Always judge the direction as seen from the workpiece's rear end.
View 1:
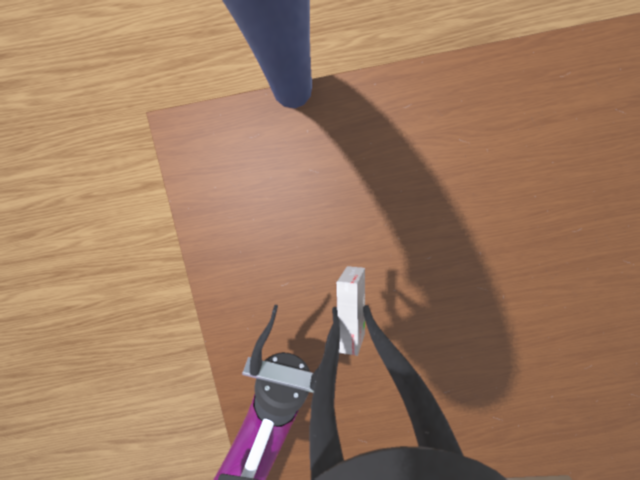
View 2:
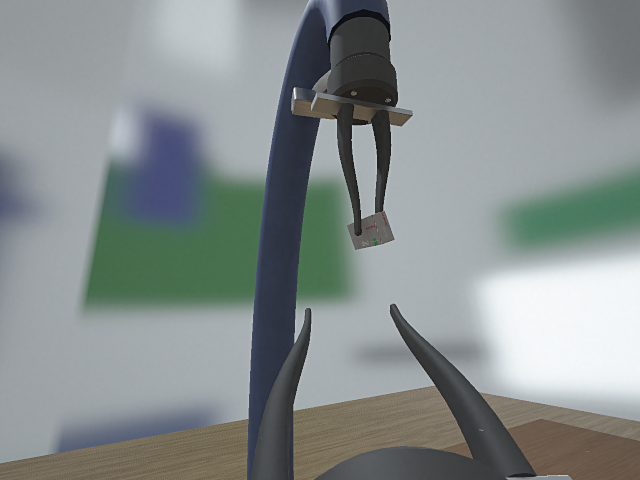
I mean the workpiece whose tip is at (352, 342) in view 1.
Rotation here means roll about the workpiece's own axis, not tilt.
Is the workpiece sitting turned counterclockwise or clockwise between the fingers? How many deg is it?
19.9 degrees clockwise
